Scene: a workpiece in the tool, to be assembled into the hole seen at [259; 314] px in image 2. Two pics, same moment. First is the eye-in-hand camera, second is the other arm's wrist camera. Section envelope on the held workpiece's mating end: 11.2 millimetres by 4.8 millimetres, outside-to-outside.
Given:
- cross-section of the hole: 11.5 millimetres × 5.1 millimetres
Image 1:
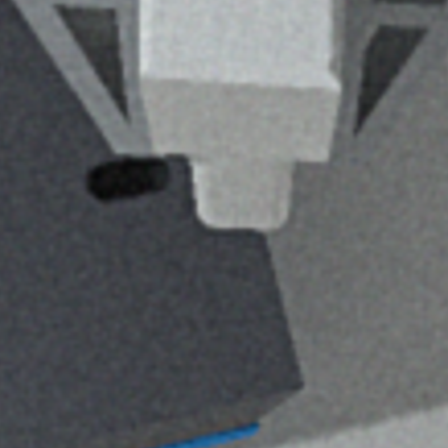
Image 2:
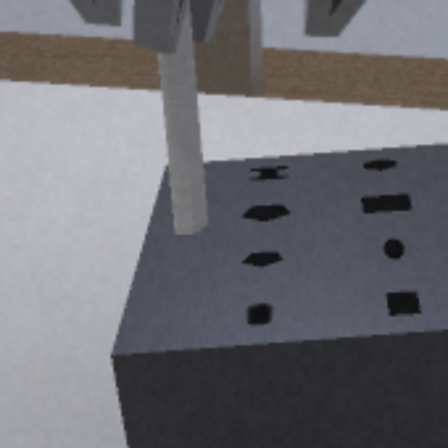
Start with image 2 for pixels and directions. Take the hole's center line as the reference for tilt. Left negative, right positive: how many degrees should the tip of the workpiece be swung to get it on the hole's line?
3°
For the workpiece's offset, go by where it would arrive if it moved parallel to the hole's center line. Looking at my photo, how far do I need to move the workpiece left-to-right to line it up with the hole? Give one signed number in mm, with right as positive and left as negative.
+12.6 mm
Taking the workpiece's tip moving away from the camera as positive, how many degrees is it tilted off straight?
-7°
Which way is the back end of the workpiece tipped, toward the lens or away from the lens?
Away from the lens
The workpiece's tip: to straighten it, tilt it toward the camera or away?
Away, by 7°.
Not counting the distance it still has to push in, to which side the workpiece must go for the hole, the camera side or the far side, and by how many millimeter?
To the far side, 8.2 mm.
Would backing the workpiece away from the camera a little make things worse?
No
